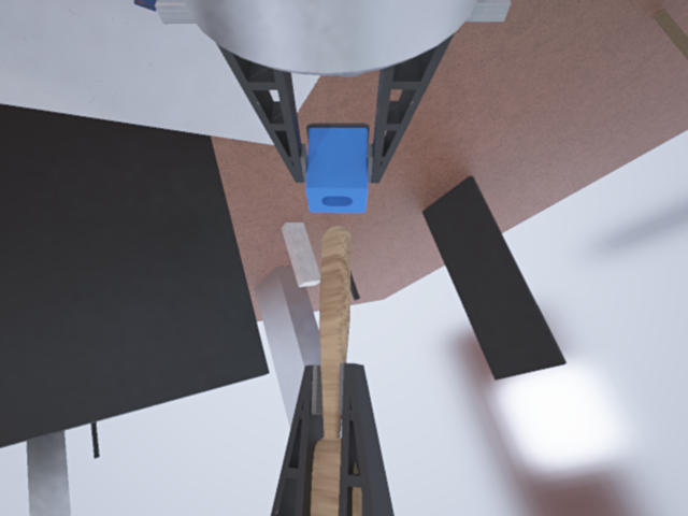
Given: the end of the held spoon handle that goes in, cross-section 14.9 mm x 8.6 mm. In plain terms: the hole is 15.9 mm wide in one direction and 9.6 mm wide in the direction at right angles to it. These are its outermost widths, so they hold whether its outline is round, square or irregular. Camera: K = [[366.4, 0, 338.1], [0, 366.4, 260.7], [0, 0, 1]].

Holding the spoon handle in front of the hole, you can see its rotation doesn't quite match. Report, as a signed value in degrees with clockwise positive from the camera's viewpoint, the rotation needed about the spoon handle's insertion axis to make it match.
+37 degrees

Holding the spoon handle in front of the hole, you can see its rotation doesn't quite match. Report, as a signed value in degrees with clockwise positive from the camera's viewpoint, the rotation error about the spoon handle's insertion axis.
-37 degrees

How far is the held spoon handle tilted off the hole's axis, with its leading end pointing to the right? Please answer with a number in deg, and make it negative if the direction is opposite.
0

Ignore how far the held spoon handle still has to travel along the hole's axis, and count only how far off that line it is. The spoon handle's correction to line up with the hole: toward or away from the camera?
Away

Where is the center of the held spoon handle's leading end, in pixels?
(336, 229)

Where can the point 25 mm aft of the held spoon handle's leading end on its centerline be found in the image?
(335, 278)

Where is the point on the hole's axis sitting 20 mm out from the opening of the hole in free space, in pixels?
(336, 237)

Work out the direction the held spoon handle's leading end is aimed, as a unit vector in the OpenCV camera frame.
[0.02, -0.93, 0.37]

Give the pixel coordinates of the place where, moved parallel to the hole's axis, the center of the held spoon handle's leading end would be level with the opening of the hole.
(336, 199)
